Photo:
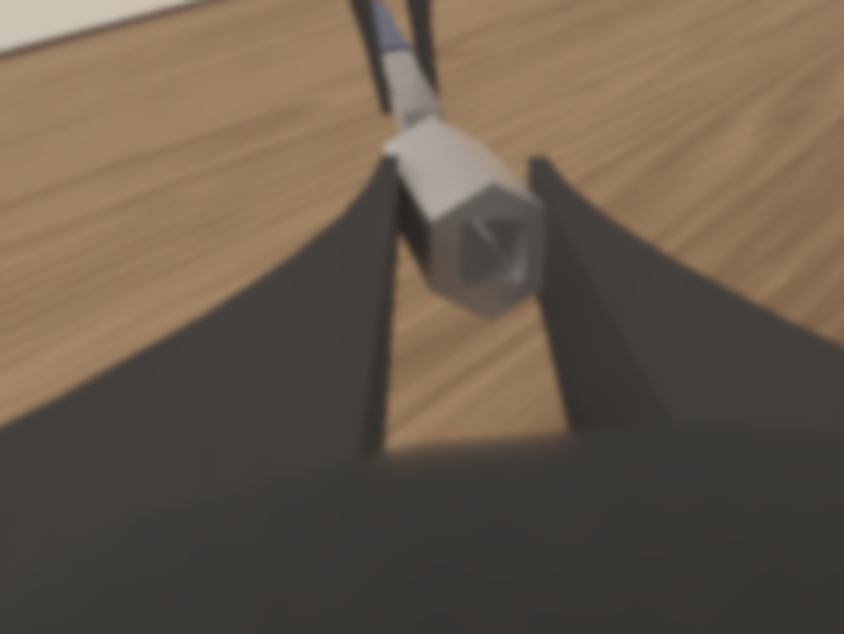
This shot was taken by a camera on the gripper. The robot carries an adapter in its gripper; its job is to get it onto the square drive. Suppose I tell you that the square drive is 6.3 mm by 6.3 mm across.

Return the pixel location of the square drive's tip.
(425, 130)
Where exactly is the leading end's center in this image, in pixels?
(430, 170)
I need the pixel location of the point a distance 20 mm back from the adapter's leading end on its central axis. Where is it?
(468, 220)
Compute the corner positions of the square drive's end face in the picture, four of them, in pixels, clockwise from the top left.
(403, 116), (439, 108), (446, 144), (410, 152)
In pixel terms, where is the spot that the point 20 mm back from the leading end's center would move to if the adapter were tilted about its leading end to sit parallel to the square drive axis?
(450, 218)
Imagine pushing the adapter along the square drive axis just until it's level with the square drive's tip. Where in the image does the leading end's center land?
(416, 136)
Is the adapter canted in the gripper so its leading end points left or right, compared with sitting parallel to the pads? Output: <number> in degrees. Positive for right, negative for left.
-11
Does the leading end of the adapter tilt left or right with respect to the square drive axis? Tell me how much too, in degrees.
6° left
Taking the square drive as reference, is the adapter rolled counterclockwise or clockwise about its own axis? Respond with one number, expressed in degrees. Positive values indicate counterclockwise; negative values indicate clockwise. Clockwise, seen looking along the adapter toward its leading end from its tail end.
-11
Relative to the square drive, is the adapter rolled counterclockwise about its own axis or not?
No
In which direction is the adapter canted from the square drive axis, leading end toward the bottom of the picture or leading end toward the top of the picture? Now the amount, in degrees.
1° up
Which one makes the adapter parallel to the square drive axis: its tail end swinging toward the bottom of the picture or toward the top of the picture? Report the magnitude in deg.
1° up
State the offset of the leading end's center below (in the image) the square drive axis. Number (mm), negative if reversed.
0.9
